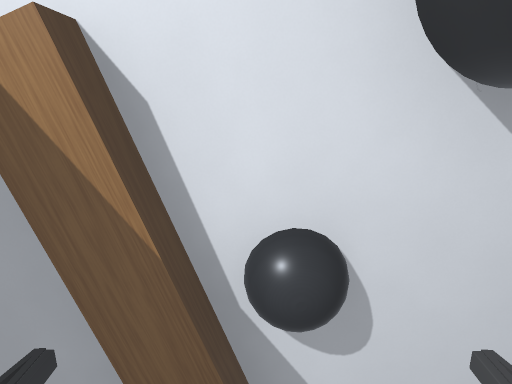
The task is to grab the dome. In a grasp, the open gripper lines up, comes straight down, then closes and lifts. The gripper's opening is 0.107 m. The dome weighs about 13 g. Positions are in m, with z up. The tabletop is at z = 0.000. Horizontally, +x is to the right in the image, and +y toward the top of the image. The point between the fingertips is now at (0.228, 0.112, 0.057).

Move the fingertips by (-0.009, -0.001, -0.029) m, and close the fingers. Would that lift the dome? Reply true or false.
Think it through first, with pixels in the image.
Open fingertips: (77, 299) and (392, 300)
Their height above the table: 0.029 m
Way in: clear.
Between the pads: nothing. They close 0.007 m short of it.
Answer: false
